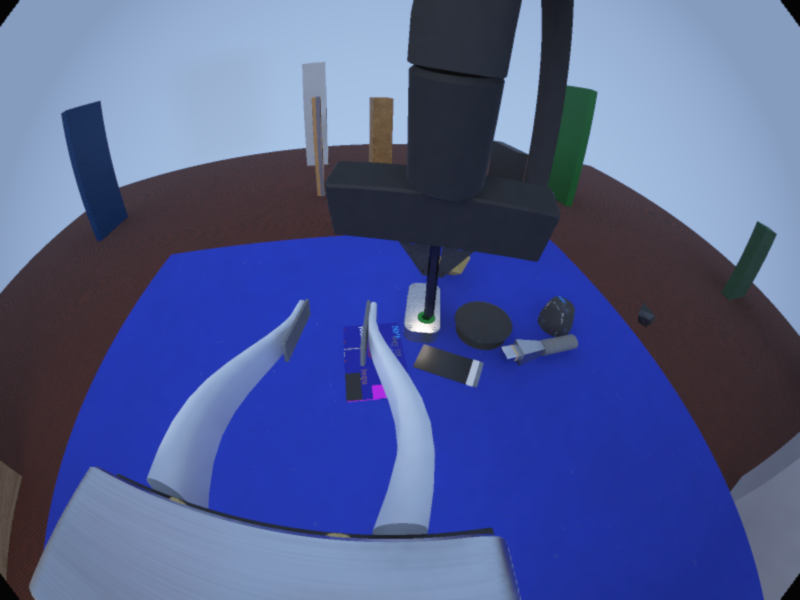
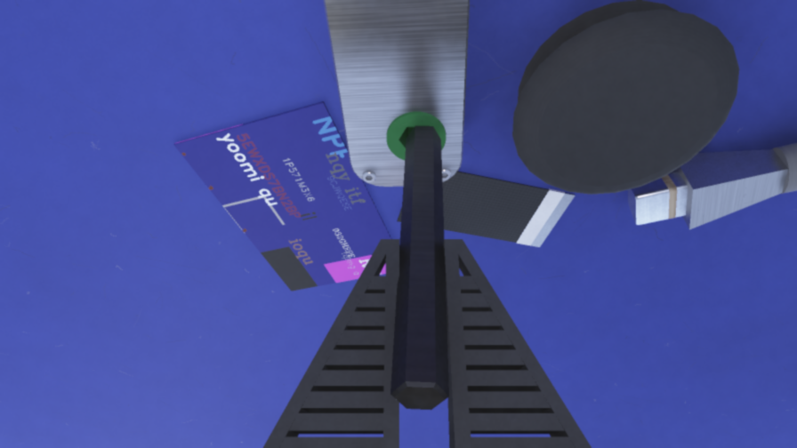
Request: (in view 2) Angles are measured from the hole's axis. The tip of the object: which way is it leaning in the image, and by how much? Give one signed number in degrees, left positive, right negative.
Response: -2°
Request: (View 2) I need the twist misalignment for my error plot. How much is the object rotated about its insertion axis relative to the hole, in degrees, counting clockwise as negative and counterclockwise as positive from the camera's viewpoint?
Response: -3°
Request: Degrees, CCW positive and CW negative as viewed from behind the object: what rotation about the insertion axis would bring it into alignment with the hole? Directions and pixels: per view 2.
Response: 3°
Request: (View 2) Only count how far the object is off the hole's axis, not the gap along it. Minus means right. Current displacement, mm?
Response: -2 mm
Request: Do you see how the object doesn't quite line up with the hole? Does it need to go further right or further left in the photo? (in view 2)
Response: It needs to go further left.
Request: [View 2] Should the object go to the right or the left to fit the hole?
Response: It should go to the left.
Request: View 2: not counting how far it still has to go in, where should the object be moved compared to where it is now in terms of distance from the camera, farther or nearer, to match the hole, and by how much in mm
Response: farther, 2 mm
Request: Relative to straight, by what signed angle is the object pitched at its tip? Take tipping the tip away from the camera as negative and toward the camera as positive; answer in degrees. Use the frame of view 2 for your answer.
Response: -4°
